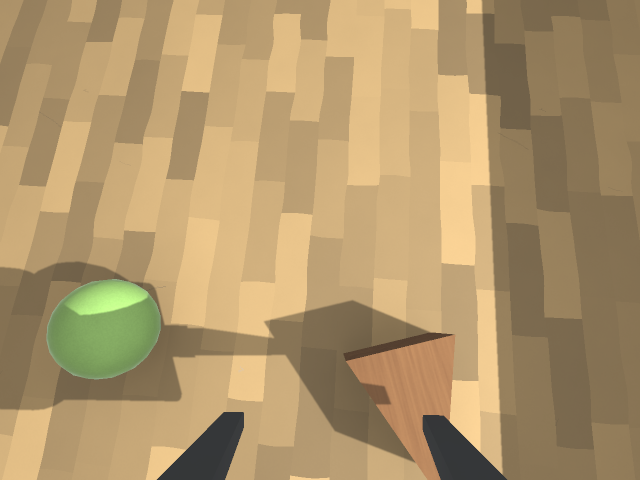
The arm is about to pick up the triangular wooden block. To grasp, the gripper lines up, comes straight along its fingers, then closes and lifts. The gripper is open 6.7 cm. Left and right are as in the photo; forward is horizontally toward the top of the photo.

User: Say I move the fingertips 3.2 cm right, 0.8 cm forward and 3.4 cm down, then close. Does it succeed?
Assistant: Yes.
